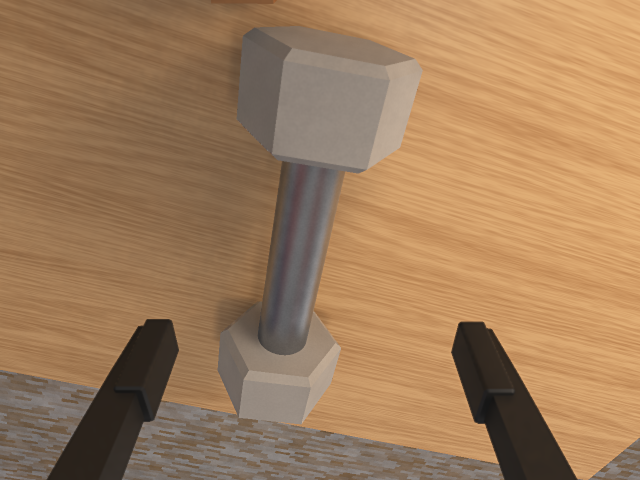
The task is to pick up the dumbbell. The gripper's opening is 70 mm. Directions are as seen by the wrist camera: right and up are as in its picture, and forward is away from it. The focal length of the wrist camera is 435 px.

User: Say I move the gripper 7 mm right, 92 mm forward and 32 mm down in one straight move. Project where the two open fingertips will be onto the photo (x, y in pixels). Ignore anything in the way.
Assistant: (257, 359) and (408, 360)

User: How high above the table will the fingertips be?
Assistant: 39 mm

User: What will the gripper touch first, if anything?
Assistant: The dumbbell

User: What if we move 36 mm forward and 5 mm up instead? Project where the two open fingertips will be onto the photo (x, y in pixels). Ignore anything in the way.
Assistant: (211, 296) and (421, 298)

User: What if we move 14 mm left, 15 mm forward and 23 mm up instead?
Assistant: (143, 244) and (388, 246)

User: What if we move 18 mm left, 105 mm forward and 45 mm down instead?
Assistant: (210, 380) and (352, 381)

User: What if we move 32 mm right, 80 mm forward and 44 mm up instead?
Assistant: (310, 194) and (470, 195)
